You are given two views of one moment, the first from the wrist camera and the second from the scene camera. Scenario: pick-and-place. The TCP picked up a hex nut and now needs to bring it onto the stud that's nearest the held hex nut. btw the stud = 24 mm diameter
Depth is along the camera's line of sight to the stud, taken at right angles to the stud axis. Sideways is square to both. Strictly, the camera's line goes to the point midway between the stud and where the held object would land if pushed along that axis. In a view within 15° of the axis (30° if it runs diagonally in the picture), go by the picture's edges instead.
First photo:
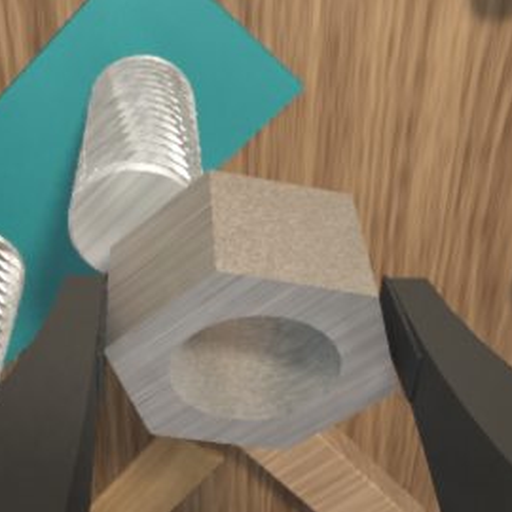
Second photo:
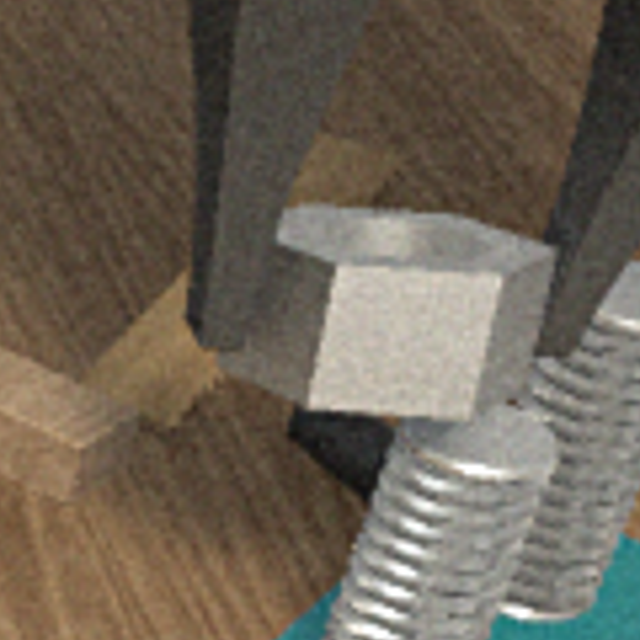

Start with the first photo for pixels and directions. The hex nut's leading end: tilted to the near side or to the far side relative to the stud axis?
near side
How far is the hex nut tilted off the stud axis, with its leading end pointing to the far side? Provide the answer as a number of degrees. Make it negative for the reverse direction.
-14
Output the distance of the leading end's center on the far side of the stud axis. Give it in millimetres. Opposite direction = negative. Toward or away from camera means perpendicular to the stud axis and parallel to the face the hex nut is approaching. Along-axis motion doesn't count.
+5
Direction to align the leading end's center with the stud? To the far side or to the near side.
near side
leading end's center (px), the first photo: (244, 267)
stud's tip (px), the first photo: (136, 227)
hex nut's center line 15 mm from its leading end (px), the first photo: (251, 341)
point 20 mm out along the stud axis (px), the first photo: (133, 297)
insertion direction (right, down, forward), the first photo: [-0.02, -0.46, 0.89]
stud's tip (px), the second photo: (480, 431)
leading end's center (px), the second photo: (368, 379)
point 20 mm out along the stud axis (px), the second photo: (525, 308)
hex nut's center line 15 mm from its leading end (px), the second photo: (390, 276)
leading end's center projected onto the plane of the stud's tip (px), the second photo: (356, 415)
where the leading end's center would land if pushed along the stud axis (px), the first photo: (240, 248)
